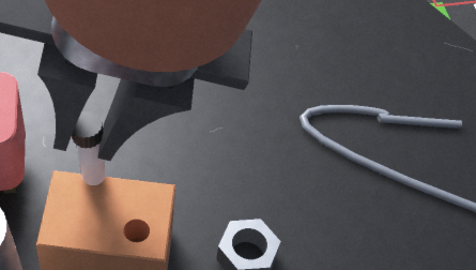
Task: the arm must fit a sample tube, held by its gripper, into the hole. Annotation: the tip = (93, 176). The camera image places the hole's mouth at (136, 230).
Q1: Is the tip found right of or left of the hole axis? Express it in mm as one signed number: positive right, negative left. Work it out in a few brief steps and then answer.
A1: Tip at (93, 176), hole at (136, 230)
Gap along the axis ≈ 0.4 mm
Pushed straight in, it lands at (93, 176)
Its miss has a component of 41.0 px left
Scale that way ≈ 2.24 px/mm
Offset = 41.0 / 2.24 = 18.3 mm
So: -18.3

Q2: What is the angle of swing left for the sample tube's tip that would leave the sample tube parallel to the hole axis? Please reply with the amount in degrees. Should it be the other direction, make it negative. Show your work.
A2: Tip at (93, 176)
30 mm back along its center line: (88, 138)
If it were straight, that would be at (91, 138)
The difference has a component of 3.4 px left
At about 2.33 px/mm, that's 3.4 / 2.33 = 1.5 mm
Its tail end leans asin(1.5 / 30) = 3° that way, so its tip points right
So: +3

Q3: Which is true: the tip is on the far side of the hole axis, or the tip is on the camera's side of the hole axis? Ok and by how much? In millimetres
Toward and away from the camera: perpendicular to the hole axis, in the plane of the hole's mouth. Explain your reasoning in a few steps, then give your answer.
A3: Tip at (93, 176), hole at (136, 230)
Gap along the axis ≈ 0.4 mm
Pushed straight in, it lands at (93, 176)
Its miss has a component of 55.3 px away from the camera
Scale that way ≈ 1.93 px/mm
Offset = 55.3 / 1.93 = 28.7 mm
So: 28.7 mm to the far side

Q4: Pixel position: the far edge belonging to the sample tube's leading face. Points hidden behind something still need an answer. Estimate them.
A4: (93, 167)

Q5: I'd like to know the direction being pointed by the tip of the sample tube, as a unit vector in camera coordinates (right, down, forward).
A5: [0.04, 0.61, 0.79]
